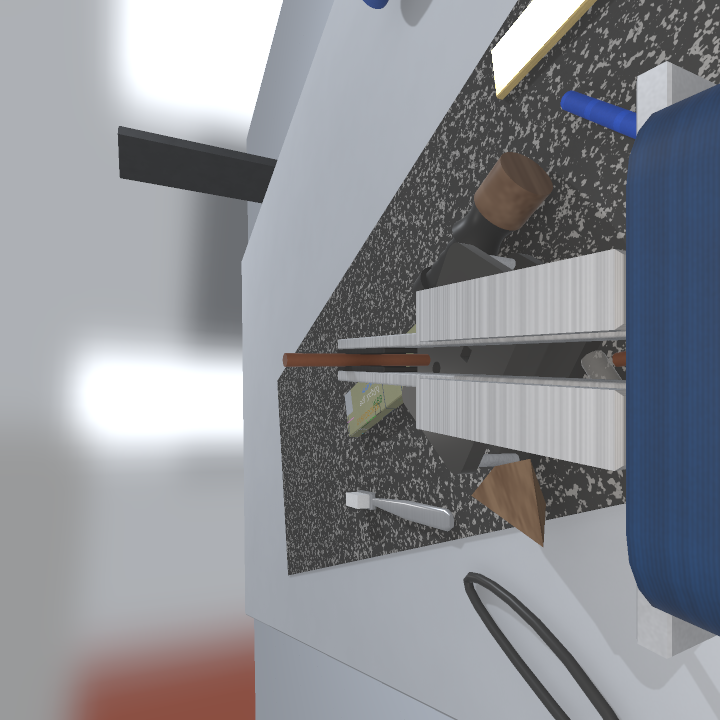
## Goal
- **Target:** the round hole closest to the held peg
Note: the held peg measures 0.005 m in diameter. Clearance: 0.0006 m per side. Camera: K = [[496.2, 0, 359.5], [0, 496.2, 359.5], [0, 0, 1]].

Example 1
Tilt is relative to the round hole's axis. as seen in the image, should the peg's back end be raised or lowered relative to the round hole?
it should be raised.
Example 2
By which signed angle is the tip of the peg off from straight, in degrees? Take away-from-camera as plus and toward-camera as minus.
+4.8°
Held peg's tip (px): (426, 359)
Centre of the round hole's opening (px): (436, 368)
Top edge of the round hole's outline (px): (436, 361)
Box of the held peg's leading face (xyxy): [423, 354, 430, 365]
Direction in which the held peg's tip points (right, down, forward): [0.88, 0.00, 0.47]
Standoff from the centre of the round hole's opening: 0.0048 m
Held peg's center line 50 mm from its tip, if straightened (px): (313, 353)
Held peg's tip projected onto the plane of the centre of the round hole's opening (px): (436, 360)
